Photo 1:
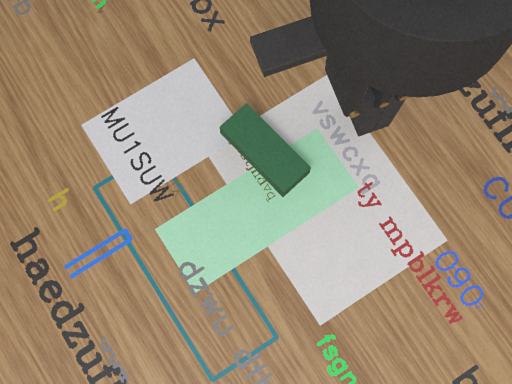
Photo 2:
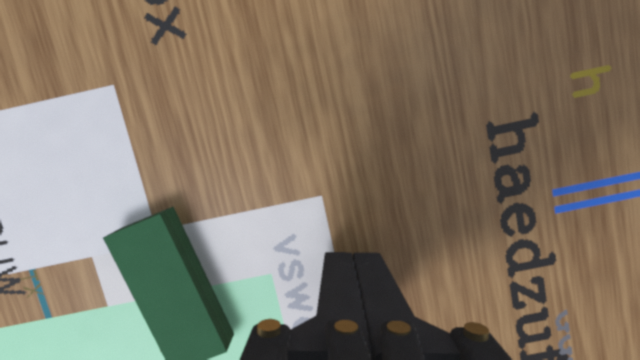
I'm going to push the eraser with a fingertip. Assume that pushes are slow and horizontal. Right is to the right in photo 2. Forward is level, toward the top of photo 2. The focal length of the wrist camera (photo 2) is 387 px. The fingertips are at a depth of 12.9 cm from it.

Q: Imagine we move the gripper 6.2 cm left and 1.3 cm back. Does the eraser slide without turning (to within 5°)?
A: No
